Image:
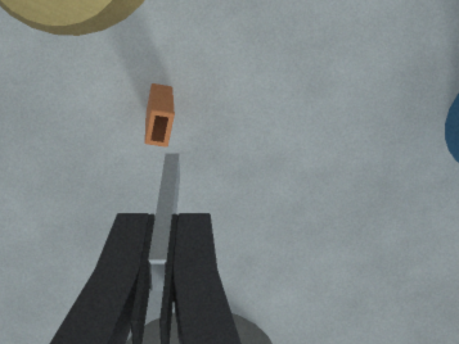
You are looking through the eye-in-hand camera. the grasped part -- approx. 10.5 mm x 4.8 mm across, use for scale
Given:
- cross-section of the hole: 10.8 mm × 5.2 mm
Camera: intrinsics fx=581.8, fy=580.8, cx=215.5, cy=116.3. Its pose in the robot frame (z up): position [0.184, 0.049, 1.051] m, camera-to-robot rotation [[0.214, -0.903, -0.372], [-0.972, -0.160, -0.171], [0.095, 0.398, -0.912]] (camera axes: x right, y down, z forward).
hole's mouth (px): (159, 129)
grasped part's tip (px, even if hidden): (172, 165)
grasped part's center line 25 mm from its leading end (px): (167, 205)
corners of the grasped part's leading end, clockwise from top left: (167, 153), (177, 153), (178, 176), (168, 176)
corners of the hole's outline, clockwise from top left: (155, 115), (168, 117), (163, 142), (150, 140)
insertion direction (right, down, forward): [-0.10, -0.40, 0.91]
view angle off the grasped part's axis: 31°
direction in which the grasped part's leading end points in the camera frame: [0.00, -0.43, 0.90]
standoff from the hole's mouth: 21.3 mm
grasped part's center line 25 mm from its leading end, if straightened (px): (175, 203)
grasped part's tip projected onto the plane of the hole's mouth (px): (171, 139)
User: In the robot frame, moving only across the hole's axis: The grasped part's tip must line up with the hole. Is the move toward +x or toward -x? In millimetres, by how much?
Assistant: 3.4 mm +x
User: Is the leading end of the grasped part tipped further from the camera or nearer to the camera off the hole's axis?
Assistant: nearer
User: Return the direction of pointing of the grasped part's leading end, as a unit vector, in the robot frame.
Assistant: [0.06, -0.08, -0.99]
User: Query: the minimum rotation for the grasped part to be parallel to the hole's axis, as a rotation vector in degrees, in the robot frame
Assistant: [5, 3, 0]
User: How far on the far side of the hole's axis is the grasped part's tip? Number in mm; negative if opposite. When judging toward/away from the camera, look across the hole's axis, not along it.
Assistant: 4.5
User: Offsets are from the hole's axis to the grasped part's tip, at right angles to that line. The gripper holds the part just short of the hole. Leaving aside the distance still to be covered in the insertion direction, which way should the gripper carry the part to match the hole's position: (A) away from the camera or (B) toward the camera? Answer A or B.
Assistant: B
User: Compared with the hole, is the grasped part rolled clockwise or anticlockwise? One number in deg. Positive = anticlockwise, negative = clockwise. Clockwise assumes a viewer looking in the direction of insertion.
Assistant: 13
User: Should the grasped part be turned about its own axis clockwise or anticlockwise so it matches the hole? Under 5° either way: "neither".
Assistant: clockwise
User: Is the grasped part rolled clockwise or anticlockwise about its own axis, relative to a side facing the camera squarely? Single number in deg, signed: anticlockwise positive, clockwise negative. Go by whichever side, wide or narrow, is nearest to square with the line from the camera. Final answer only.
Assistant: 8
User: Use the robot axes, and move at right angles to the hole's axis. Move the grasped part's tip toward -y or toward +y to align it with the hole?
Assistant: +y
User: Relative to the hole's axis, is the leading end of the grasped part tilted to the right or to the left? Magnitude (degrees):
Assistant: 5° right
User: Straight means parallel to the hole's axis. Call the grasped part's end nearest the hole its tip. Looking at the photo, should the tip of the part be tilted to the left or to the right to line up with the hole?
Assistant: To the left.
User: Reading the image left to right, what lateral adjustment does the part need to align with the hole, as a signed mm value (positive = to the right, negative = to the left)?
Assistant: -4.4 mm
